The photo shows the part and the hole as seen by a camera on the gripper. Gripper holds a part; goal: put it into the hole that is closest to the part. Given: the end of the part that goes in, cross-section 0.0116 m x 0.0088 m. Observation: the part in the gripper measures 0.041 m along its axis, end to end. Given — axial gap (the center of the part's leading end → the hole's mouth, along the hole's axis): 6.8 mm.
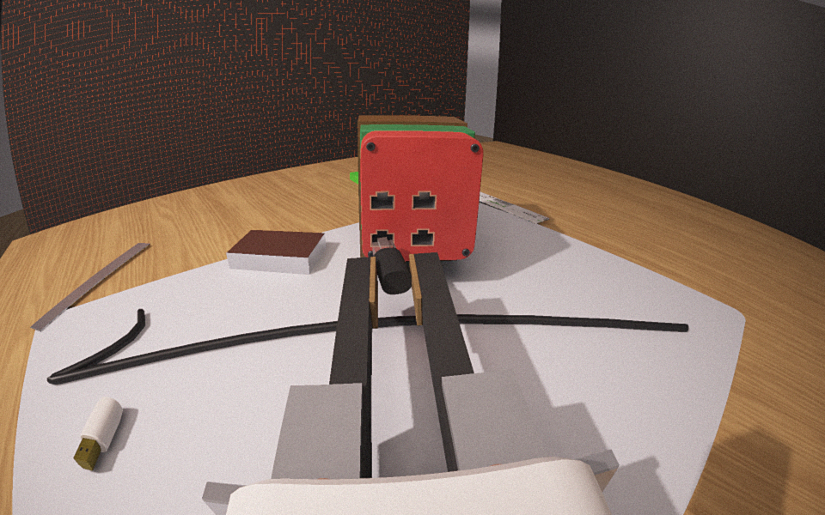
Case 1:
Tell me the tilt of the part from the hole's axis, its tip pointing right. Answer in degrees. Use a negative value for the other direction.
-7

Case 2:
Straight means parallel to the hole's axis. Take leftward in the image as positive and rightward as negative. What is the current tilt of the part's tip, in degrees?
7°
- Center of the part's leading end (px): (382, 246)
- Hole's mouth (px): (382, 240)
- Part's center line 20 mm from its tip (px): (389, 262)
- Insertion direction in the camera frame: [-0.11, -0.45, 0.89]
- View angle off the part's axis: 27°
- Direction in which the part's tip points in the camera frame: [-0.24, -0.44, 0.87]
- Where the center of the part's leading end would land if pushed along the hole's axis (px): (382, 241)
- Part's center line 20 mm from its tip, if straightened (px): (384, 262)
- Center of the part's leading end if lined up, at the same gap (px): (382, 245)
